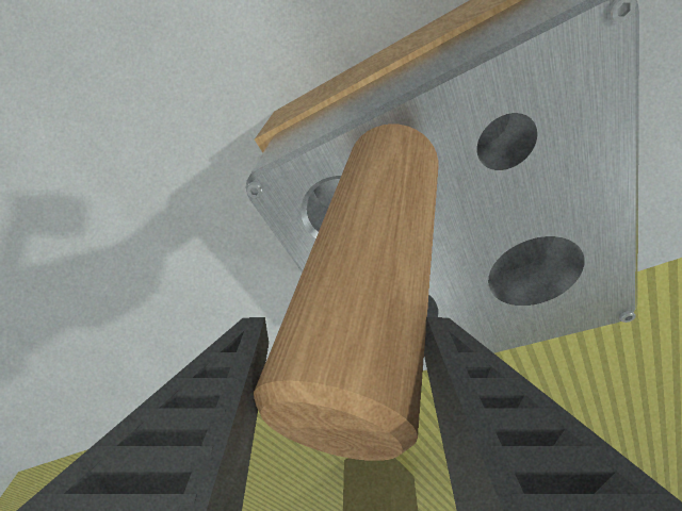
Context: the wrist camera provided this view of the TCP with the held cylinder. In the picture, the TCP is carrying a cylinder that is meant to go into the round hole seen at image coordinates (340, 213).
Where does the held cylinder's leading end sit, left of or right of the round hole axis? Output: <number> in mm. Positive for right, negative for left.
18.1

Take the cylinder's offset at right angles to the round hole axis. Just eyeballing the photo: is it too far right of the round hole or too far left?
It's too far right.

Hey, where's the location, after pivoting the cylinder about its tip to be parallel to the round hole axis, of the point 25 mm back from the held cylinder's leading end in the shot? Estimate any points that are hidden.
(401, 203)

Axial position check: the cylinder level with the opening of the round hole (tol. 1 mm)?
no

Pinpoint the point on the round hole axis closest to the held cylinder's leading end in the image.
(339, 235)

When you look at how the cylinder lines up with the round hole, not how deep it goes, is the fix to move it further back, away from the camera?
Yes

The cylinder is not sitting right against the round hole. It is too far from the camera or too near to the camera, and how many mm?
Too near to the camera, by 24.6 mm.

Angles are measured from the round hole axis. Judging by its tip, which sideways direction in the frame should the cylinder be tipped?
Left

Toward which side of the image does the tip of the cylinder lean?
Right

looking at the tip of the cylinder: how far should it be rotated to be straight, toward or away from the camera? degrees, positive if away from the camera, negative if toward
+8.8°

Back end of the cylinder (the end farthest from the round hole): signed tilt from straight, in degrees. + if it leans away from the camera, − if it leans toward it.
8.8°

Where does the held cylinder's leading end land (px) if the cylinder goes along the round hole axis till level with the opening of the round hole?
(389, 146)

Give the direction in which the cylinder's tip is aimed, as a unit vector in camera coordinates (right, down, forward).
[0.23, -0.72, 0.65]

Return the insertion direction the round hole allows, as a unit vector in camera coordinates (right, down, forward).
[0.05, -0.62, 0.79]

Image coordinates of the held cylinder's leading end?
(393, 163)

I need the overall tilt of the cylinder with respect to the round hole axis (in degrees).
14.4
